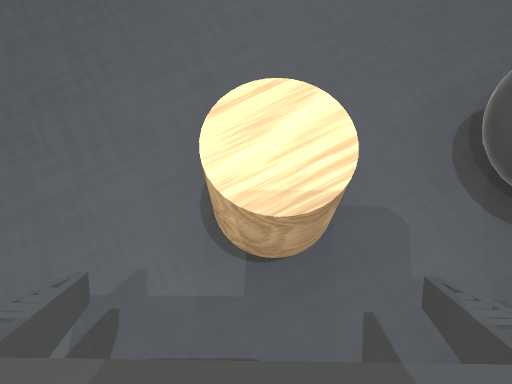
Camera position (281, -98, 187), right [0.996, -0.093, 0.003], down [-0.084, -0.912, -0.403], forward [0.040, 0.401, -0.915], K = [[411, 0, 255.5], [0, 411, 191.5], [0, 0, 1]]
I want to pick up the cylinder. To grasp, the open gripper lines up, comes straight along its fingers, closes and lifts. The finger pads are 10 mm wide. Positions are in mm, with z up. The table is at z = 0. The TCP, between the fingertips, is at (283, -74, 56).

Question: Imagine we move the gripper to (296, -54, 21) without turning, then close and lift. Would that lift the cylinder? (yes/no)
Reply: no

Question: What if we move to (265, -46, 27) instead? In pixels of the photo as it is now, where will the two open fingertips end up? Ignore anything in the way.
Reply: (76, 235) and (334, 239)

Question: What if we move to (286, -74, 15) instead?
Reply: (133, 306) and (390, 309)

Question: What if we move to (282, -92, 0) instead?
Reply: (133, 354) and (381, 358)
